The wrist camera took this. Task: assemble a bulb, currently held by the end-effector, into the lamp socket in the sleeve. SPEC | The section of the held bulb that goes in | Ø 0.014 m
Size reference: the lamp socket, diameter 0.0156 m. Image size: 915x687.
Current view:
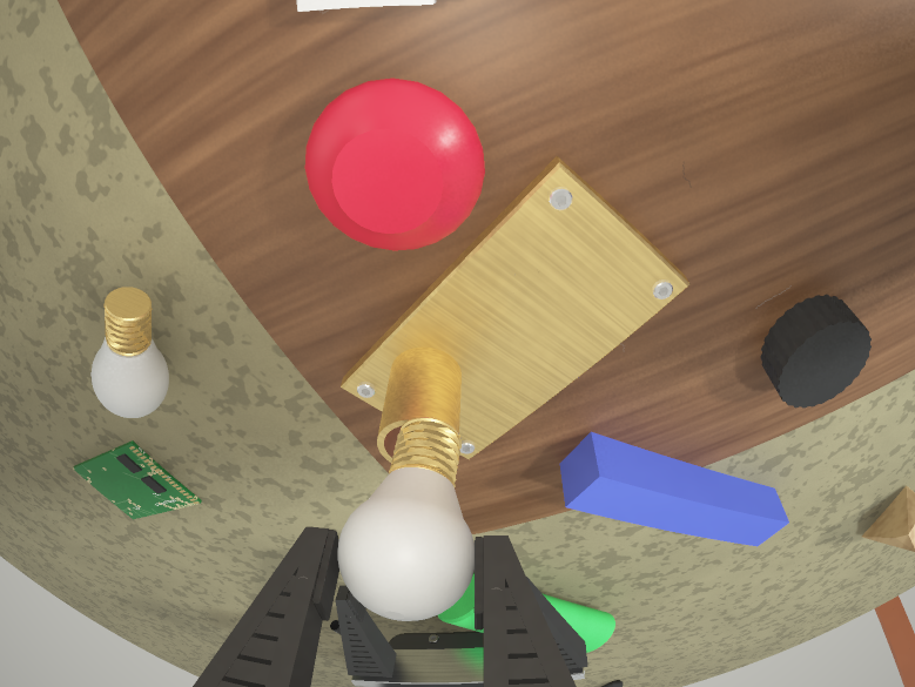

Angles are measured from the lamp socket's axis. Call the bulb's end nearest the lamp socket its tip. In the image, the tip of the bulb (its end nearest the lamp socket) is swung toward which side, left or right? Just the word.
right
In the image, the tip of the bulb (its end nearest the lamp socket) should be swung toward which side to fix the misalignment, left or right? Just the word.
left
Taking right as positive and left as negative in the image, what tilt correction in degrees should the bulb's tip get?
-5°
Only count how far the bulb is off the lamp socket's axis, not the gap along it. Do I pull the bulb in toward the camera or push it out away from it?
Push it out away from the camera, 7 mm.
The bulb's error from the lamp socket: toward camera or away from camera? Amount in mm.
Toward camera, 7 mm.
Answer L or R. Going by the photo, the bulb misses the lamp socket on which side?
R
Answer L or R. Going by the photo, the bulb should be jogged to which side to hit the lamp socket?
L
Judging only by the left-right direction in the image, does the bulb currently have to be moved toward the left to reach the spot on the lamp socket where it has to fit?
Yes
